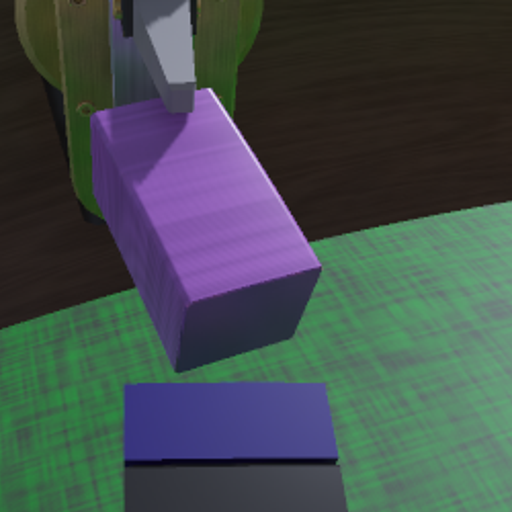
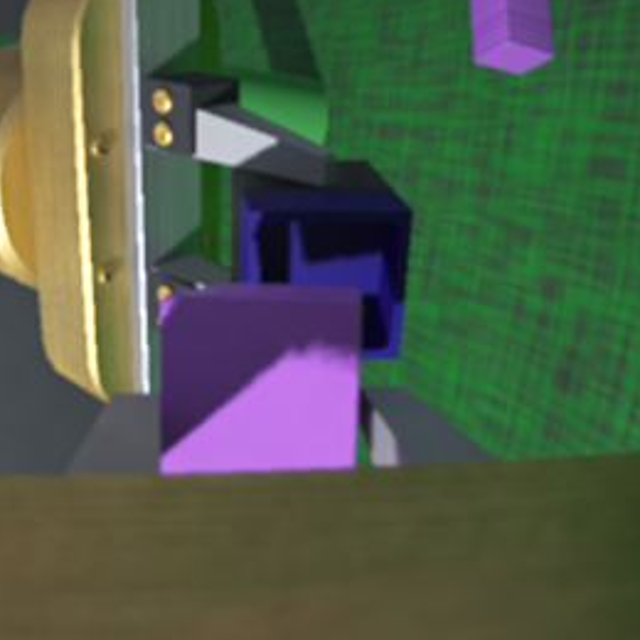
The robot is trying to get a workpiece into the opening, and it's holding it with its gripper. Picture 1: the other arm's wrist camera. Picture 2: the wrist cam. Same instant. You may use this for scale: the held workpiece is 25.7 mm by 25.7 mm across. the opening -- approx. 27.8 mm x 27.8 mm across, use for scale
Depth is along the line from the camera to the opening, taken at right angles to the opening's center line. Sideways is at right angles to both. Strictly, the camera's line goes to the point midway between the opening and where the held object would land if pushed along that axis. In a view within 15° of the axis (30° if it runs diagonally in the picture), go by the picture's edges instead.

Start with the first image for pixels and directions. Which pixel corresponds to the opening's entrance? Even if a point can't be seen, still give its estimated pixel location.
[218, 439]
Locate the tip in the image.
[245, 323]
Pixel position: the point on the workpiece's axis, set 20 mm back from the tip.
[202, 239]
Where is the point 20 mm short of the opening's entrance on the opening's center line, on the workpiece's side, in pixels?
[210, 353]
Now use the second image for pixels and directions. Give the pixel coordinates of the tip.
[287, 356]
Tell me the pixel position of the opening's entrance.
[328, 288]
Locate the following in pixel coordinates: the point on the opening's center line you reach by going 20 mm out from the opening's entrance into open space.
[348, 331]
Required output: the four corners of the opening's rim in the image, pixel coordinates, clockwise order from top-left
[260, 222], [401, 222], [389, 349], [257, 352]
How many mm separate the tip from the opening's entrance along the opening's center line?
18 mm
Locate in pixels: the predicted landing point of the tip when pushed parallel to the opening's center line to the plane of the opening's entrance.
[275, 315]
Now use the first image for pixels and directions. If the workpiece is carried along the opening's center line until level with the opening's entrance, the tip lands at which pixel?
[256, 403]
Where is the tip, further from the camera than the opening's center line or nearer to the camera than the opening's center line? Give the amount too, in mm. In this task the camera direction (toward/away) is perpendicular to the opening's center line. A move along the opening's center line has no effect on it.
Nearer, 9 mm
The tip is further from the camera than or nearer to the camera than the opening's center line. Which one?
Nearer
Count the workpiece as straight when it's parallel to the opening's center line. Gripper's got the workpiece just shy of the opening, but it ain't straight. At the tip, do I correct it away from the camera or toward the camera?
Toward
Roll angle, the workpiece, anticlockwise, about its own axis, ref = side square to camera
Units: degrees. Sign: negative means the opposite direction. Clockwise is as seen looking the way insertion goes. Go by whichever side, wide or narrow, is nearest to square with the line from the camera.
22
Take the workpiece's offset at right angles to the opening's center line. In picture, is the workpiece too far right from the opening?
Yes
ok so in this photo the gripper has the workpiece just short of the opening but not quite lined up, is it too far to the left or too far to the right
too far to the right
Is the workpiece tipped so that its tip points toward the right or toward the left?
Its tip points toward the right.
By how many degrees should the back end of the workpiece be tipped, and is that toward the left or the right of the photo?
18°, toward the right.
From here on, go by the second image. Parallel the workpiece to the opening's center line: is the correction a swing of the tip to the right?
No
